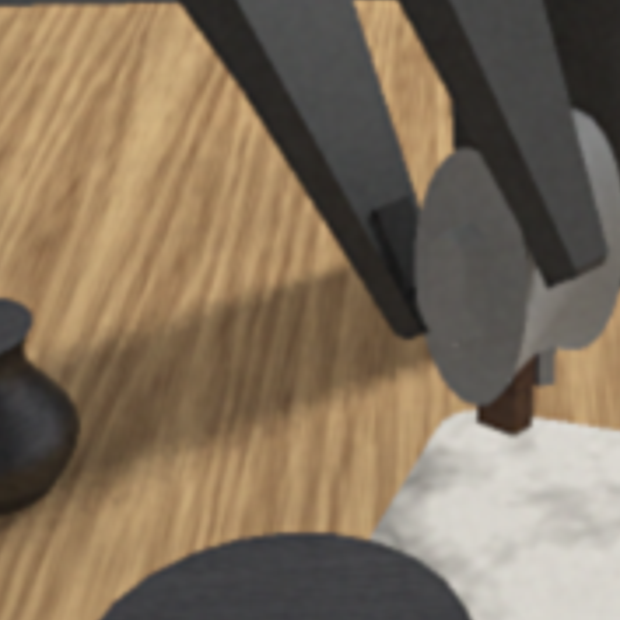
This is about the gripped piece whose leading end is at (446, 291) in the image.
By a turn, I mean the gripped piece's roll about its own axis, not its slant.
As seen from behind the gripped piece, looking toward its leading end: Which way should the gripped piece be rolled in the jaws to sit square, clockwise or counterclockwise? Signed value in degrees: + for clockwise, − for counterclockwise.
31

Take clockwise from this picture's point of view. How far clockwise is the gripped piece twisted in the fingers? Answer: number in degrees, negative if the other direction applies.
31

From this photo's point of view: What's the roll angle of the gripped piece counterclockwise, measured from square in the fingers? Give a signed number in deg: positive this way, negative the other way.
-31

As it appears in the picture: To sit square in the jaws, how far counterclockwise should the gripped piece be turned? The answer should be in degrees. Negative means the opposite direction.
31
